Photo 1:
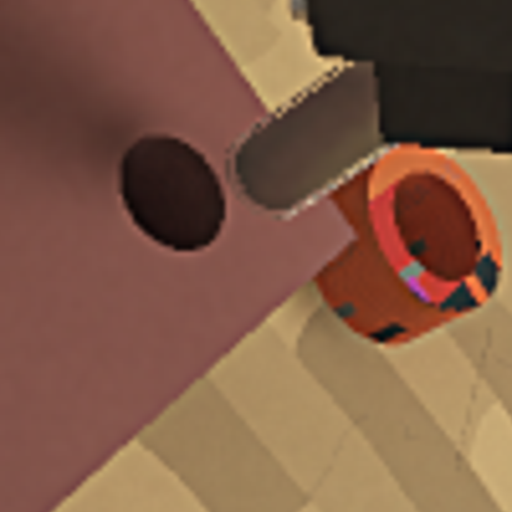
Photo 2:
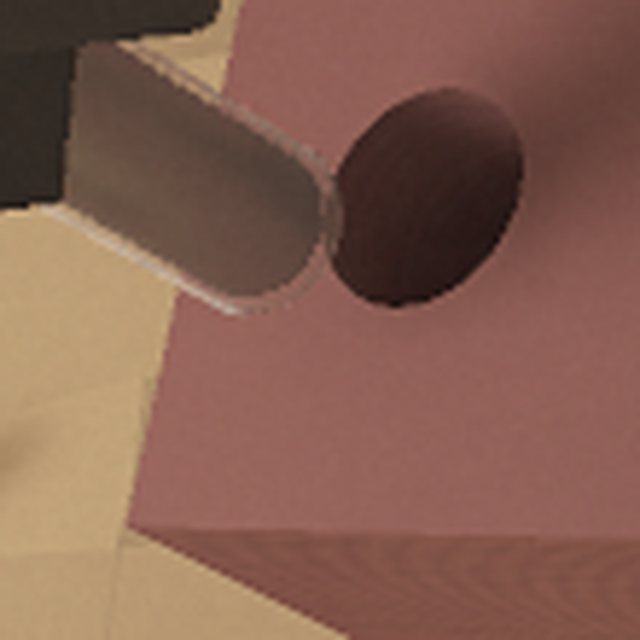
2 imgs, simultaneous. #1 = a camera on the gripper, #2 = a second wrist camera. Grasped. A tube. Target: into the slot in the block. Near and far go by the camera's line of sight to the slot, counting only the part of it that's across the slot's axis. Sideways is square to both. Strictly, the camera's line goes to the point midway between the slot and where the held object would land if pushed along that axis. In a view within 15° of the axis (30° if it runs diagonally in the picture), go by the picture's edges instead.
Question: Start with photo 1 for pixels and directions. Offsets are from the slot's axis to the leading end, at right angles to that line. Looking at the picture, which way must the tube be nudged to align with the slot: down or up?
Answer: Up
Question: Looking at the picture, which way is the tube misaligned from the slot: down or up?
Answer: Down
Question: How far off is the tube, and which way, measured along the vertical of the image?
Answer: 4.4 mm toward the bottom
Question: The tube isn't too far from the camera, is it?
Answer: Yes, it is.
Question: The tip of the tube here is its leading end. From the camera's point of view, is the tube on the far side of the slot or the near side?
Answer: The far side
